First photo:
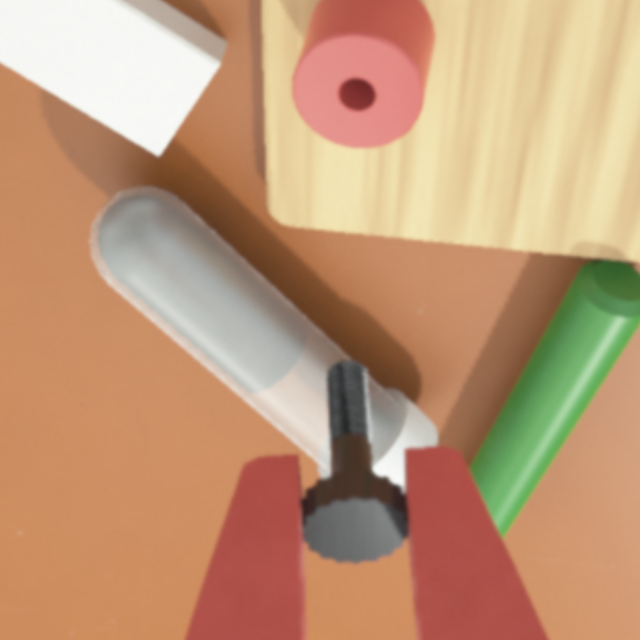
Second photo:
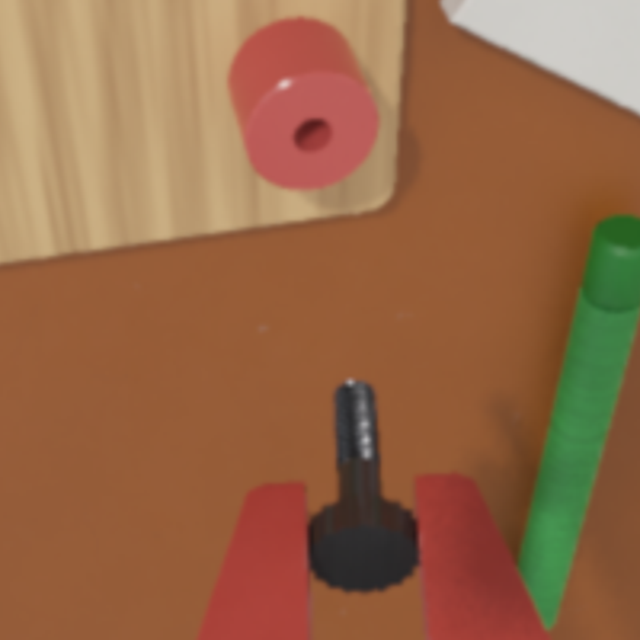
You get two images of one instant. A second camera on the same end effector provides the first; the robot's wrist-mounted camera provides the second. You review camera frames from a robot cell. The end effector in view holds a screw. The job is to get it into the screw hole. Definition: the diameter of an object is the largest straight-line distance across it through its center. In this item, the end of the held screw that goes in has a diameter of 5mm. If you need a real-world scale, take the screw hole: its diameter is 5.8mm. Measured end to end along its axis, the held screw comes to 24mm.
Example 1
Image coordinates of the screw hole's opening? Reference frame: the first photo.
x=357, y=94

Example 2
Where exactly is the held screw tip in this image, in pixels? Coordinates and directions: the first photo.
x=346, y=373

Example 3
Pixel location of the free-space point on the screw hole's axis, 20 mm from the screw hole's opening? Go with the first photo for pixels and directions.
x=336, y=179

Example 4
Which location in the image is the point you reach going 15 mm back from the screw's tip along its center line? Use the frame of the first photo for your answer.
x=351, y=468

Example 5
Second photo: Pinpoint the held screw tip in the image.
x=354, y=393

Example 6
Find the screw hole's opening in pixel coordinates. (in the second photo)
x=312, y=135

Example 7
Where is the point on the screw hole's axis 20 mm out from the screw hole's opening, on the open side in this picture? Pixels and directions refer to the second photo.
x=344, y=221

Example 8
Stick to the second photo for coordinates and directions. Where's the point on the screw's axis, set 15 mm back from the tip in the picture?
x=360, y=493

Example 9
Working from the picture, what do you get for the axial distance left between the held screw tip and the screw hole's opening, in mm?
54

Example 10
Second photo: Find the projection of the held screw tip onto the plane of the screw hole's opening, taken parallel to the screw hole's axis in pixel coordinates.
x=267, y=127

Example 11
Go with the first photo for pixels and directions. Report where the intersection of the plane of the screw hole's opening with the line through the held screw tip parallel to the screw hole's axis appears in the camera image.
x=401, y=112

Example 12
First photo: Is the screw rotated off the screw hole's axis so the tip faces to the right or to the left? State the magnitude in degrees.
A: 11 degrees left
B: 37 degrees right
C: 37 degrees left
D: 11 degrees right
A

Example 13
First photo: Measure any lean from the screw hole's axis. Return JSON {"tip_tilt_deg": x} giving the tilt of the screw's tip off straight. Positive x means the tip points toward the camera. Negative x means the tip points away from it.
{"tip_tilt_deg": -2}

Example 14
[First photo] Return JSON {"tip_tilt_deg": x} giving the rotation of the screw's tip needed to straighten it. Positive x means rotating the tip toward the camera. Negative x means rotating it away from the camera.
{"tip_tilt_deg": 2}

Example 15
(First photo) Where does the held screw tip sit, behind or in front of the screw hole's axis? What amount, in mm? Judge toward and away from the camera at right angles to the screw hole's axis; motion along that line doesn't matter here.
1 mm behind

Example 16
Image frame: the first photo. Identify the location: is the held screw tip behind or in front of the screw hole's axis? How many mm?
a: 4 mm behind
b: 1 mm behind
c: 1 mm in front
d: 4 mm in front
b

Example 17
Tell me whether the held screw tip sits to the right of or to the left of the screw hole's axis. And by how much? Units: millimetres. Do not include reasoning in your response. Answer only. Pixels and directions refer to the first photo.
7 mm right
